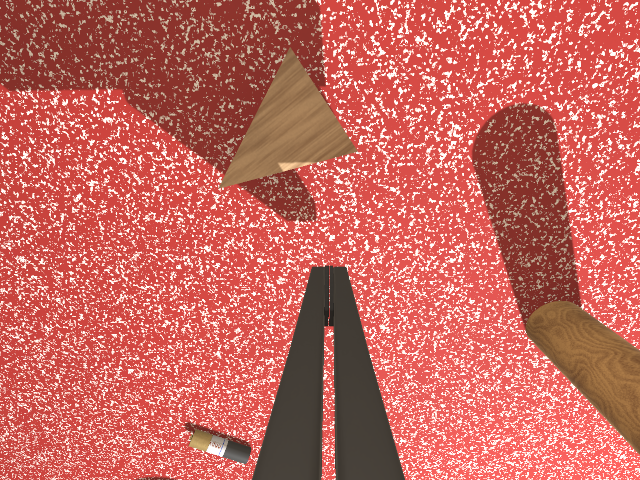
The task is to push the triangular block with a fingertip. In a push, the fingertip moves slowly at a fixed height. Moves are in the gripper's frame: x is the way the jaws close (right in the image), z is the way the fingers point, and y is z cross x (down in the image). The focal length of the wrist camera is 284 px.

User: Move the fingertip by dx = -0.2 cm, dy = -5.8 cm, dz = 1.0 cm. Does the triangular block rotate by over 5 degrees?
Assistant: Yes.

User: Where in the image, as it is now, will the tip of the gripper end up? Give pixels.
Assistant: [324, 136]

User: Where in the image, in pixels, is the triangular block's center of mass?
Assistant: [292, 132]

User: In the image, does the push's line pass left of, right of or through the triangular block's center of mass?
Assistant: Right of it

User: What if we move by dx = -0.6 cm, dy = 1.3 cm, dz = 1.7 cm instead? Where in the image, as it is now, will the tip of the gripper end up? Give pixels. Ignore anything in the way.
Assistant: [317, 272]

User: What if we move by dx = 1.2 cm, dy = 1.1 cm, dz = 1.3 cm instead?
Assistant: [353, 273]

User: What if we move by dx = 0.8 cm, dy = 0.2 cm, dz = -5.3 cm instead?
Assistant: [355, 388]

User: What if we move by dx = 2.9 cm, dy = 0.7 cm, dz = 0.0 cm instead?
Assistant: [391, 284]

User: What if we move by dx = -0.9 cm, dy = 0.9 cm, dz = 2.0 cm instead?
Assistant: [312, 263]
